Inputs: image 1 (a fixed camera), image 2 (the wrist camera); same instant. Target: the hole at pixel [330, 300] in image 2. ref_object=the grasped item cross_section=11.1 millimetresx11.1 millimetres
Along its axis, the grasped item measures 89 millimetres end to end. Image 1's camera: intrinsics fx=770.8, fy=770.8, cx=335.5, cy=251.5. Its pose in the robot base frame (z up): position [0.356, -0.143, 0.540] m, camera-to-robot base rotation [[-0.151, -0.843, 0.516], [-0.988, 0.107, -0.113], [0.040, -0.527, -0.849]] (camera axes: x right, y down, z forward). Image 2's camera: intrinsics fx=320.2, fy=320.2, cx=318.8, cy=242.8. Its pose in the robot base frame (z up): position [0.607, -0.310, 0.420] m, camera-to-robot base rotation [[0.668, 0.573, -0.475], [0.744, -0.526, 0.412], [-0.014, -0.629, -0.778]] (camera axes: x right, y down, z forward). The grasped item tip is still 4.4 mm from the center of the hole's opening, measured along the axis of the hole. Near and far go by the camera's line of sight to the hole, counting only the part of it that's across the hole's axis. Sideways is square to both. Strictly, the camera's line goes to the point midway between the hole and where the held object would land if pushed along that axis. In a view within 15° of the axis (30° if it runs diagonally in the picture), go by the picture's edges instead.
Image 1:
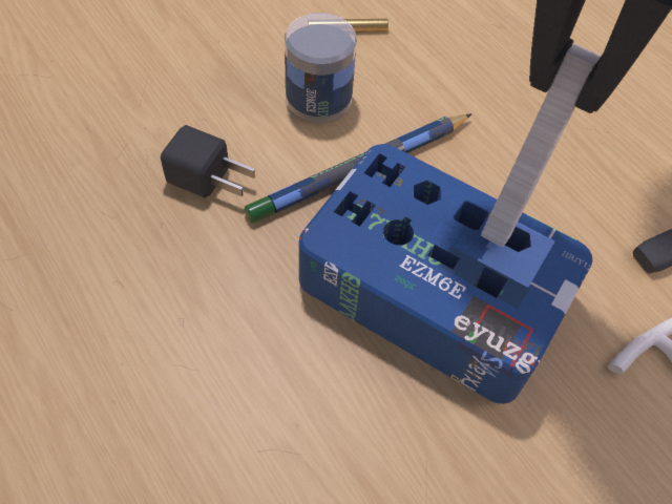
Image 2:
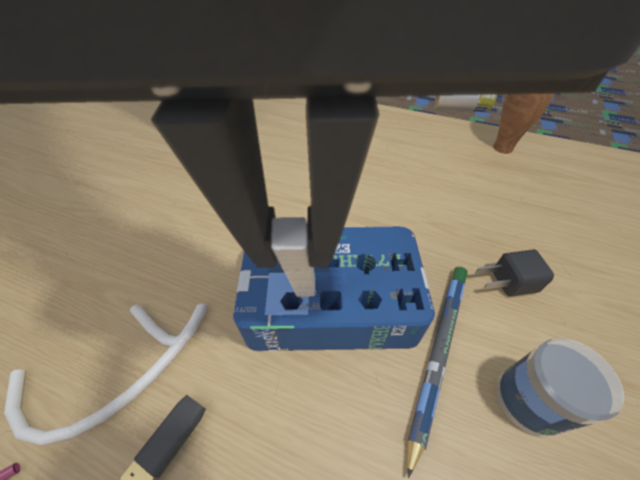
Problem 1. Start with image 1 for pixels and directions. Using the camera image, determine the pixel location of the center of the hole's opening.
(471, 215)
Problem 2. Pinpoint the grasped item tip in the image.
(495, 235)
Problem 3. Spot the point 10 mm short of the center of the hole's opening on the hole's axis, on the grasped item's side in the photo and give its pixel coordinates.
(475, 202)
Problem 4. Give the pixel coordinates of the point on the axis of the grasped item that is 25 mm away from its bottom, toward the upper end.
(517, 191)
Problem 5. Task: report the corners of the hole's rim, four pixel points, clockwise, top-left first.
(465, 199), (490, 212), (477, 231), (452, 218)
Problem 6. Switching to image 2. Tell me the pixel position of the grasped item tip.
(305, 286)
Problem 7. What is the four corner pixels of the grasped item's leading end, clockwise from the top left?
(296, 277), (315, 277), (315, 296), (296, 296)
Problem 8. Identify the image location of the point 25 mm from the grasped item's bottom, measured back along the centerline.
(302, 277)
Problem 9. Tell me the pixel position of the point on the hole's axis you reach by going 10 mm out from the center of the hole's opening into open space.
(331, 291)
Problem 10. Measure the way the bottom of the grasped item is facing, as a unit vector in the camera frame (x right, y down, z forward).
[0.02, 0.33, 0.95]
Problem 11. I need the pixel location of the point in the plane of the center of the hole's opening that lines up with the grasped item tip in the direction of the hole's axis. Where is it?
(306, 290)
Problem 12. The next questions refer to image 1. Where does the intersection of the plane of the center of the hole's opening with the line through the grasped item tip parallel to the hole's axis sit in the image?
(493, 240)
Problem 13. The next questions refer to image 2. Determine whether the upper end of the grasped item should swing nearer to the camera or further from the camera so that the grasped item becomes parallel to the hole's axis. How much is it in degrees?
20 deg further
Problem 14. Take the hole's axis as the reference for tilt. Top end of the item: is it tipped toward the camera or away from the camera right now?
toward
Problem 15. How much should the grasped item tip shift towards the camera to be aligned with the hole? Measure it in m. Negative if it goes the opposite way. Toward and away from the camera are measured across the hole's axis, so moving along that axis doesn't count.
+0.0070
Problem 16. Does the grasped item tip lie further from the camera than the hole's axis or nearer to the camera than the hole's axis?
Further
